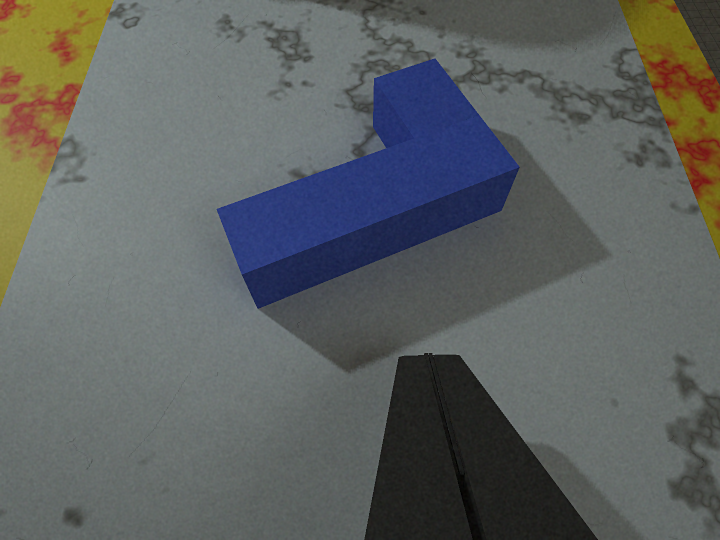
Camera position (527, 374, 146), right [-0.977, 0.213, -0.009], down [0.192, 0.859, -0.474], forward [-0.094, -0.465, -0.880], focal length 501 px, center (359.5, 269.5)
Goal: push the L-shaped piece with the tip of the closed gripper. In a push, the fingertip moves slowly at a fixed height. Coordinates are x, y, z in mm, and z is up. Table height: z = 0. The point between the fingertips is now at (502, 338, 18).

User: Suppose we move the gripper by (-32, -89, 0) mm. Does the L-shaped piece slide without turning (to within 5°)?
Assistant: No.
